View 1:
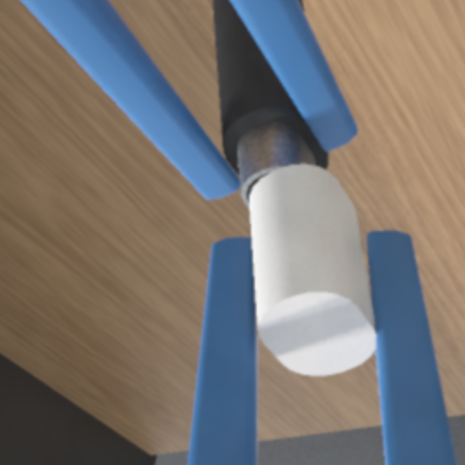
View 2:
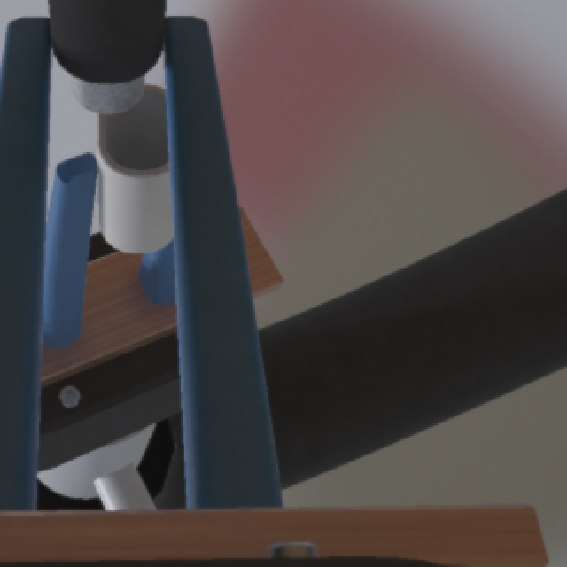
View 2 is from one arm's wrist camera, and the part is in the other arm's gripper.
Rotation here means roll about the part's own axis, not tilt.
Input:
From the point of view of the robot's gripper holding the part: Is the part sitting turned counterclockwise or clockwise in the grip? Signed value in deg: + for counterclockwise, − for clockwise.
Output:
24
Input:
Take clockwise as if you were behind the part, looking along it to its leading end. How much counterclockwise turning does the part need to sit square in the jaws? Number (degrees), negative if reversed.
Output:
-24
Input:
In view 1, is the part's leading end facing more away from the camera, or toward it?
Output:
Away
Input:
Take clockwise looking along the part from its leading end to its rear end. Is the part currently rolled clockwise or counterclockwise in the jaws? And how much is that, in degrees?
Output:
Clockwise, 24°
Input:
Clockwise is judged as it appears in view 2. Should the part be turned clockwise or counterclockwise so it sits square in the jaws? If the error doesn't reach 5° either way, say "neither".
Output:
Counterclockwise
